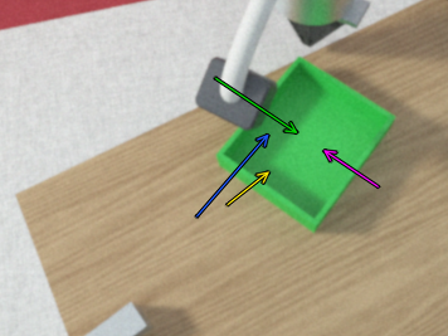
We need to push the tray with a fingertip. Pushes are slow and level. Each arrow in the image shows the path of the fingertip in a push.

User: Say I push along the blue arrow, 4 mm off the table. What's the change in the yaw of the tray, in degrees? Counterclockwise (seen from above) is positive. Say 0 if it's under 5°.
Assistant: -16
